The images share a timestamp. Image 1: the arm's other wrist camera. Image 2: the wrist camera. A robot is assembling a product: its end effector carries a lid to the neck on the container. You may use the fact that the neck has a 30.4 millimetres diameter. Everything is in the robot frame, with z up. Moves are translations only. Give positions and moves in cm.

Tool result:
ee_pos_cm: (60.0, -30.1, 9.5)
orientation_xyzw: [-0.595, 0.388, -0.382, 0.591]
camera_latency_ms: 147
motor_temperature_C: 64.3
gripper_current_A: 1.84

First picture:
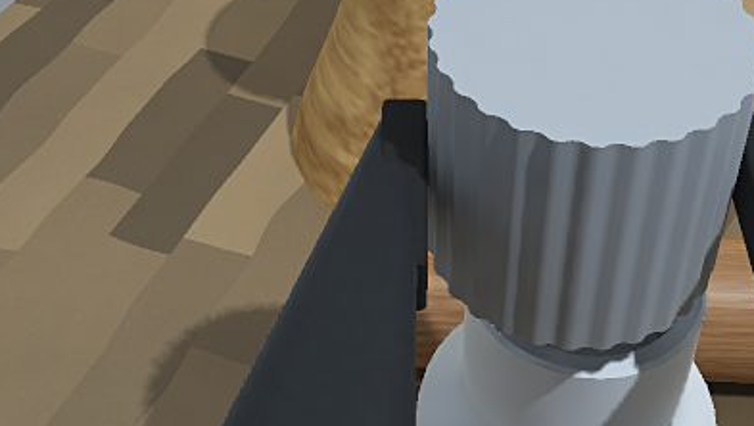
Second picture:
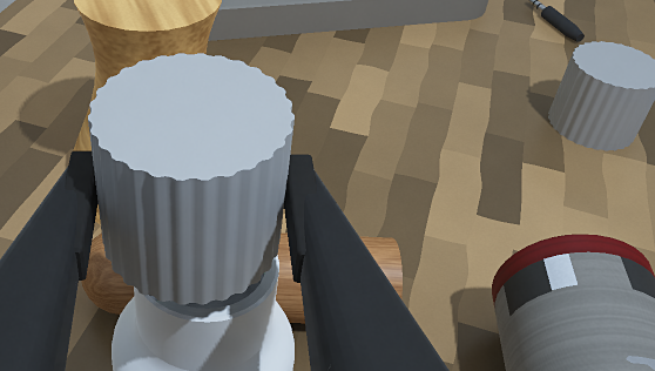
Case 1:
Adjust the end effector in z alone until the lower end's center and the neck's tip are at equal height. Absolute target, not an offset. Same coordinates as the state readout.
(60.0, -30.1, 8.6)
